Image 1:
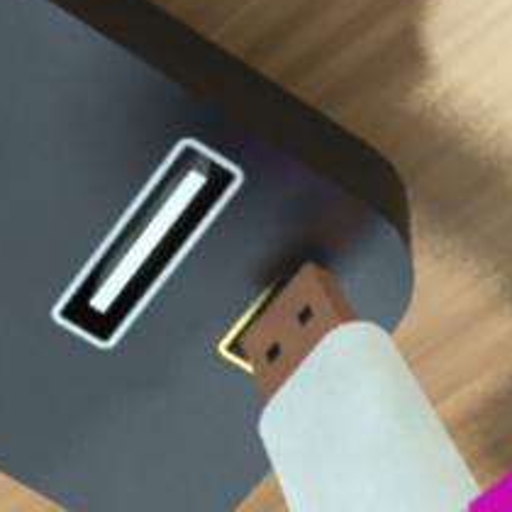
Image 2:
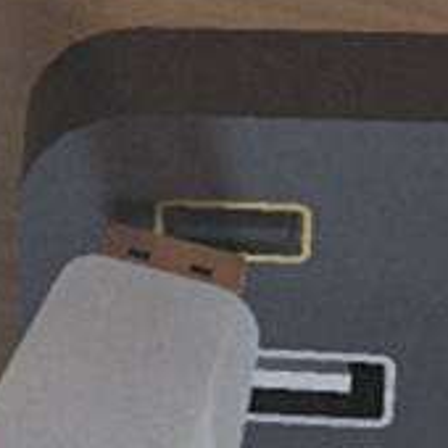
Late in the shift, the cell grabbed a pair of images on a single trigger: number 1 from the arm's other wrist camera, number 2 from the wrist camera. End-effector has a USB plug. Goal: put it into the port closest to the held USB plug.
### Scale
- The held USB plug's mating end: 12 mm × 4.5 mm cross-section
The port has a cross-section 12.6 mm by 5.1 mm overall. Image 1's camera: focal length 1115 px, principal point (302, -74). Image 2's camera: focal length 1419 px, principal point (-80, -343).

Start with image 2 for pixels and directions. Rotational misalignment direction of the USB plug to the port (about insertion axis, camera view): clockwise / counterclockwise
clockwise

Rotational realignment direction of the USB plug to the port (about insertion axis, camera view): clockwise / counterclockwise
counterclockwise

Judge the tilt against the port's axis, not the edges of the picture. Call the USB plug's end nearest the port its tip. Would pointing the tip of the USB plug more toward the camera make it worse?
No

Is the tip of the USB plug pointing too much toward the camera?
No

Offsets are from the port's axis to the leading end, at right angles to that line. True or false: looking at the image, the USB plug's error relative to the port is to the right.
False

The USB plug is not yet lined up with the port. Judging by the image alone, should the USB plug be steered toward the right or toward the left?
Toward the right

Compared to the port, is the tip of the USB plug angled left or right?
Right.

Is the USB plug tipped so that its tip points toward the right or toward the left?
Its tip points toward the right.

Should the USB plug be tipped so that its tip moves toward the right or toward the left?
Its tip should move toward the left.
